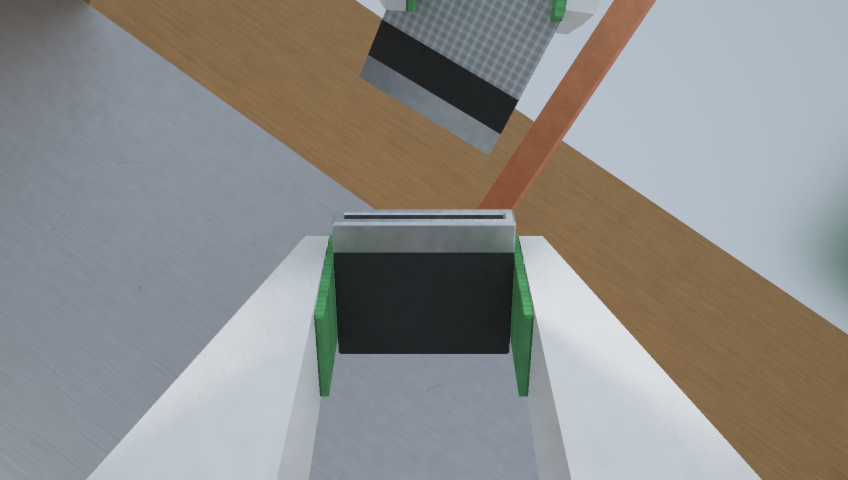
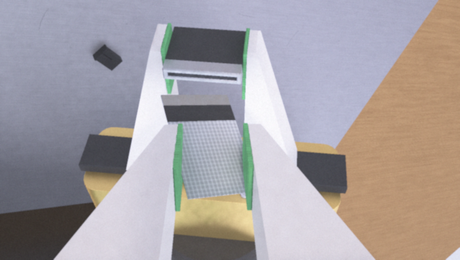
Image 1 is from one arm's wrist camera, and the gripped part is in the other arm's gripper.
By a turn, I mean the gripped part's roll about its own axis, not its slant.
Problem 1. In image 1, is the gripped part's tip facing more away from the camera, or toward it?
away

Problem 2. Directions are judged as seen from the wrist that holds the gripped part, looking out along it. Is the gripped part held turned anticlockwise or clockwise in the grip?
clockwise

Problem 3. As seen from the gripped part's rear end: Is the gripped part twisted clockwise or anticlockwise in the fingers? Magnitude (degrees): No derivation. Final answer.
22° clockwise
